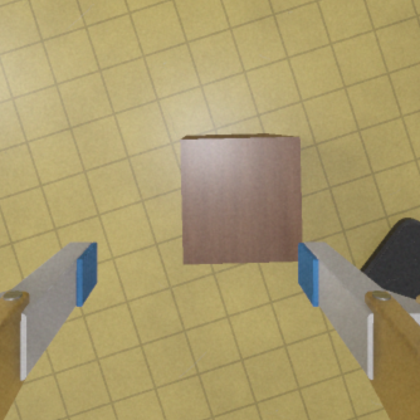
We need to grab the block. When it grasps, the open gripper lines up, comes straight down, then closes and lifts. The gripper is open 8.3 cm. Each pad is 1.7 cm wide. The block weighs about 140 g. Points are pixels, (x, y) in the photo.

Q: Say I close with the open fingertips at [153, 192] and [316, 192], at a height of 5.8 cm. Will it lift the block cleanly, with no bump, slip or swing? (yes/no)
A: yes
